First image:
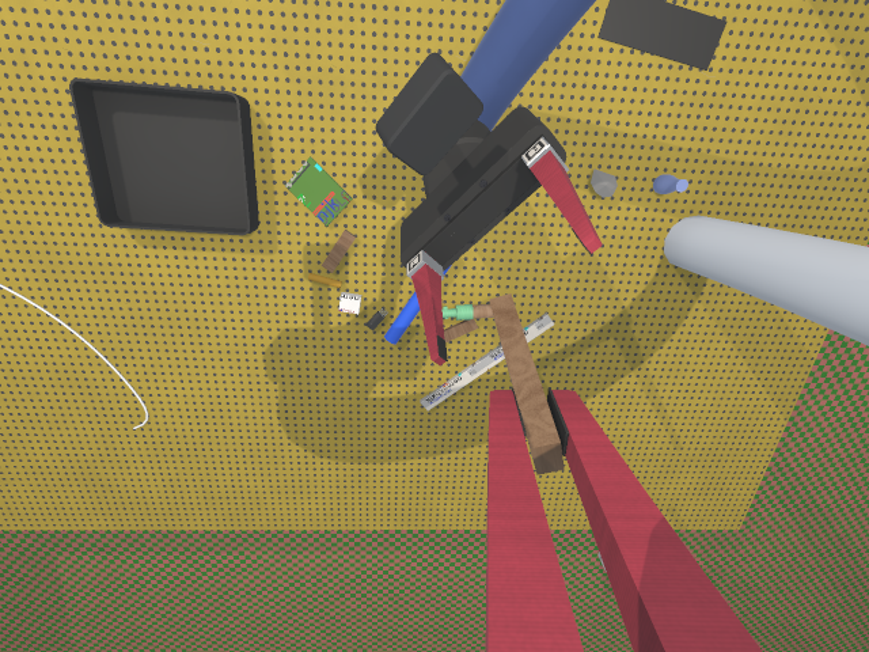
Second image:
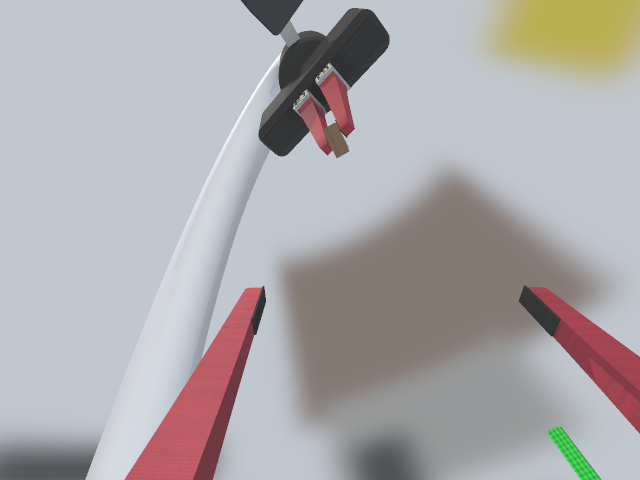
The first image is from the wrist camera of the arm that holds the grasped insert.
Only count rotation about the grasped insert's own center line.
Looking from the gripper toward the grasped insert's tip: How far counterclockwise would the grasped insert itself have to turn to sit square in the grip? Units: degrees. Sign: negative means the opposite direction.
-15

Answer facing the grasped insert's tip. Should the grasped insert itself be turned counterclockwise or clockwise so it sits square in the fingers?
Counterclockwise

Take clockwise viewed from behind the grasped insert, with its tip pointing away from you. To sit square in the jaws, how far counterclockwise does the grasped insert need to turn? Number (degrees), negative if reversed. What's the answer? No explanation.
-15

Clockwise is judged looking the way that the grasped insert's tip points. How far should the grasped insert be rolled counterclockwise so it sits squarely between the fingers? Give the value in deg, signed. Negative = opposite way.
-15
